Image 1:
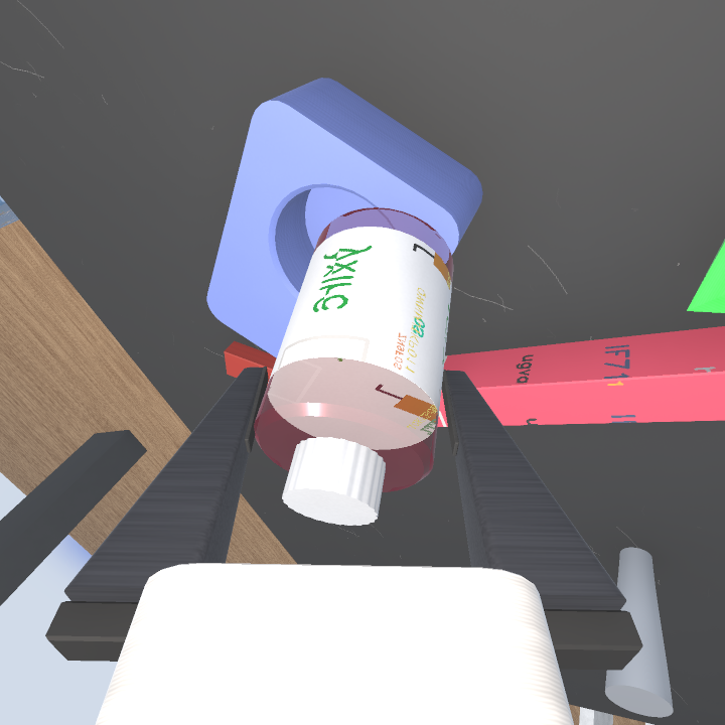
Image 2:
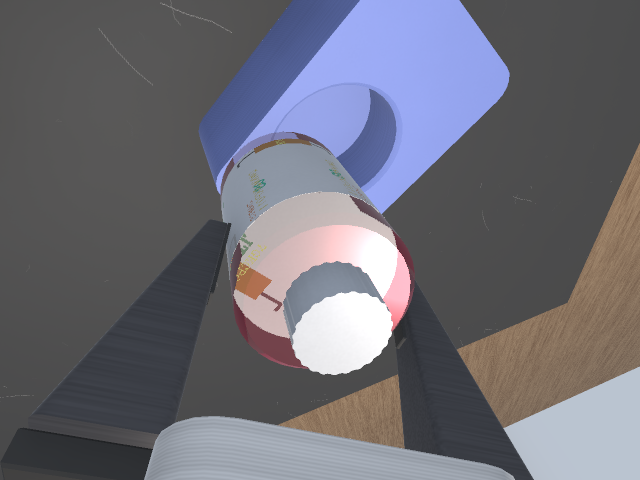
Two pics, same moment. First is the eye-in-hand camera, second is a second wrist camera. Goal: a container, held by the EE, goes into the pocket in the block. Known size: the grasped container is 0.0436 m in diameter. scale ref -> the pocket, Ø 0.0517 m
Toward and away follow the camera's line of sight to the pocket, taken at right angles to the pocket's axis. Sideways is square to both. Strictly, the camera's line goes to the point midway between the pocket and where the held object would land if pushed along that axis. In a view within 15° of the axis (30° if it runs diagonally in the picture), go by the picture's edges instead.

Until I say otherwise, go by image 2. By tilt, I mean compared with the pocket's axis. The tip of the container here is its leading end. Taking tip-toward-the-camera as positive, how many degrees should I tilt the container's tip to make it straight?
18 degrees

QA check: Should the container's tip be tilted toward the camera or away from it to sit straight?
The tip should be tilted 18° toward the camera.
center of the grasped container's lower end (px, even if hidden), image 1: [384, 261]
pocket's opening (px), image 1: [335, 260]
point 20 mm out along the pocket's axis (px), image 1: [310, 287]
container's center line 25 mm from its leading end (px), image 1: [371, 321]
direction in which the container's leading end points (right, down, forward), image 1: [0.18, -0.80, 0.57]
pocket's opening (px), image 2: [337, 151]
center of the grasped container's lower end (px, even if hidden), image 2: [282, 191]
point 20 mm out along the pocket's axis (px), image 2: [357, 182]
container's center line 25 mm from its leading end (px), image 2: [295, 221]
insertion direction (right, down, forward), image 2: [-0.34, -0.67, 0.66]
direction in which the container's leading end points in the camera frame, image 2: [-0.23, -0.46, 0.86]
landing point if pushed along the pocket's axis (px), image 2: [272, 170]
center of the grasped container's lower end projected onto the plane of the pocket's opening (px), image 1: [397, 244]
